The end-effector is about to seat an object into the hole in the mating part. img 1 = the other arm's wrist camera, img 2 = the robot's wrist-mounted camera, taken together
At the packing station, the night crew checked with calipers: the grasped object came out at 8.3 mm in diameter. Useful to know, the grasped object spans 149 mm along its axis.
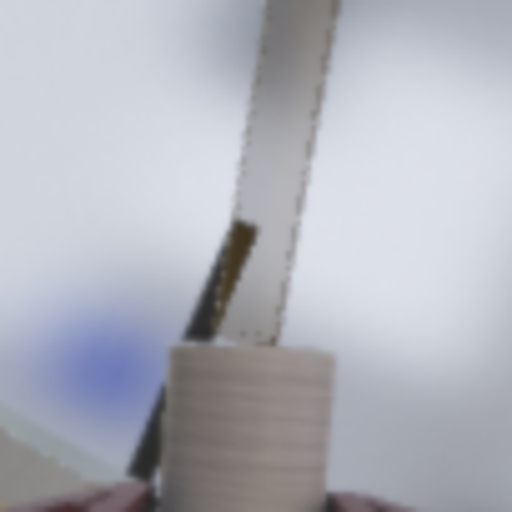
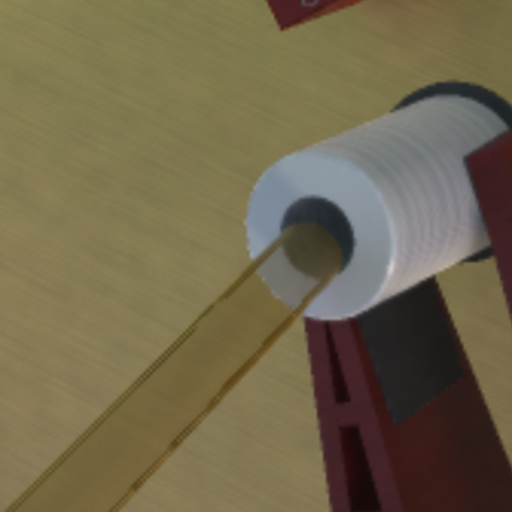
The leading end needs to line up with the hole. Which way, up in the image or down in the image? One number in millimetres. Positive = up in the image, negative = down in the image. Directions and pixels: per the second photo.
+1.4
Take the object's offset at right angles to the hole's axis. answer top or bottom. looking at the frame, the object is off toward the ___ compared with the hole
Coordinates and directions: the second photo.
bottom
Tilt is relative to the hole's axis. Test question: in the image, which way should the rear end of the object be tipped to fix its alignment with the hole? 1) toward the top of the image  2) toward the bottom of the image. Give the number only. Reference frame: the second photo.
1
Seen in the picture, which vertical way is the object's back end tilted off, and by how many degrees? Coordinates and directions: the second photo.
Down, 12°
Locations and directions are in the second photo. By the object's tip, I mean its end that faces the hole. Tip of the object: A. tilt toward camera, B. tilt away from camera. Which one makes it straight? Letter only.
A
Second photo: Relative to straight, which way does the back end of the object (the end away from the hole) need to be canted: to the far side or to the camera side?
Far side
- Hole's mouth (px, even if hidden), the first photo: (252, 347)
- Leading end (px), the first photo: (245, 338)
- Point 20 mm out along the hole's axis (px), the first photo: (264, 179)
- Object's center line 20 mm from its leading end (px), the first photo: (274, 166)
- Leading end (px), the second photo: (309, 253)
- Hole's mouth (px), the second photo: (316, 237)
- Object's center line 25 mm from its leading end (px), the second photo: (217, 349)
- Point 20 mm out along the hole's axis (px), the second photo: (218, 283)
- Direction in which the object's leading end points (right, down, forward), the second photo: [0.57, -0.51, 0.64]
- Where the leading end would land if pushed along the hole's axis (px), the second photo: (314, 251)
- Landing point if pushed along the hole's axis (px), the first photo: (245, 346)
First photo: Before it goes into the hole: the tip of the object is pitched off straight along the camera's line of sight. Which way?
Away from the lens
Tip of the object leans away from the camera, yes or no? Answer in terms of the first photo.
Yes
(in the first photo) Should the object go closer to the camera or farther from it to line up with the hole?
Farther
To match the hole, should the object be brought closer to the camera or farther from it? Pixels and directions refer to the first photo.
Farther
